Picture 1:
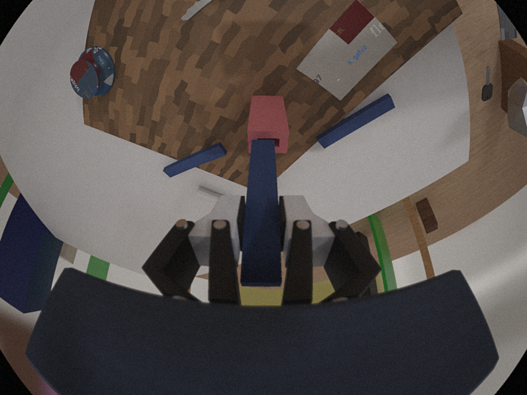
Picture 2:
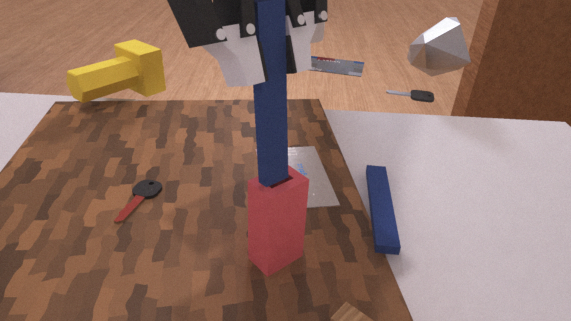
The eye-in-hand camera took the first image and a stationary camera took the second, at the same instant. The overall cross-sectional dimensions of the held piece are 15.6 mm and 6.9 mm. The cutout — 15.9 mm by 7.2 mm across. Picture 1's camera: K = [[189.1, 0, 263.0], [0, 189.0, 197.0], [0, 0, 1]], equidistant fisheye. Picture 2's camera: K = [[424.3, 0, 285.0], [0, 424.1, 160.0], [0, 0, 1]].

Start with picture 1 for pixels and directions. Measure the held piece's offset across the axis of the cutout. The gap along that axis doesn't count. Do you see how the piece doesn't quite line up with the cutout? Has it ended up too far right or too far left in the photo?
It's ended up too far left.
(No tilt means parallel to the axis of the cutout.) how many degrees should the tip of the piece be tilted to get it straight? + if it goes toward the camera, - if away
+5°
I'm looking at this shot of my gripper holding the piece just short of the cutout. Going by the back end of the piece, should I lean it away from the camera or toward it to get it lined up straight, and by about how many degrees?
Away from the camera, 5°
